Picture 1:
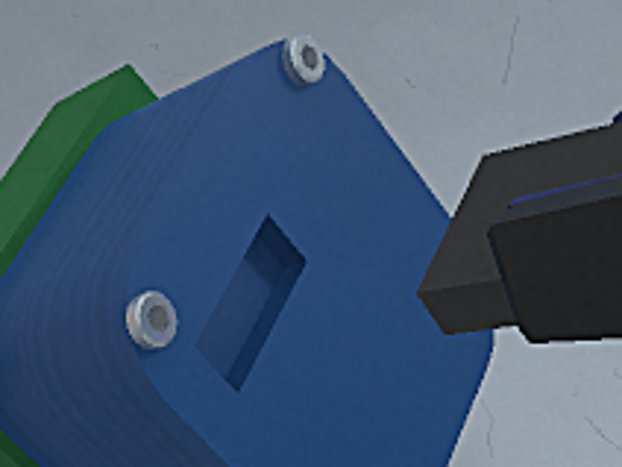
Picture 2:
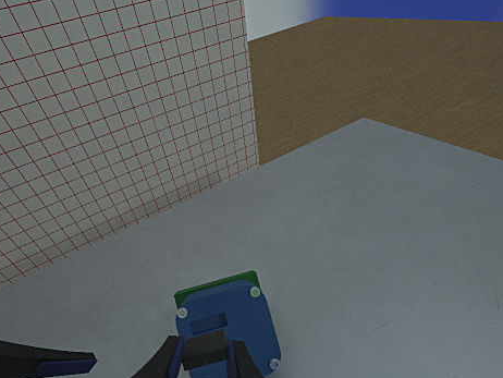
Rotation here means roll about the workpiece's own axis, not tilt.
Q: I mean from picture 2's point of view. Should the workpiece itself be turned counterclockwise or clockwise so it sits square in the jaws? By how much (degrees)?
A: Clockwise, 21°

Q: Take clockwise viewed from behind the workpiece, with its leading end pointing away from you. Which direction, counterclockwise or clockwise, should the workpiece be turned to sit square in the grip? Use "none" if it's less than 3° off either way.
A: Clockwise

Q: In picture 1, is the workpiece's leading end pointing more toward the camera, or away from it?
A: Away

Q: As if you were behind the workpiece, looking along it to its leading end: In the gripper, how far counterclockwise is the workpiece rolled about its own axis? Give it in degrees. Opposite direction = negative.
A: 21
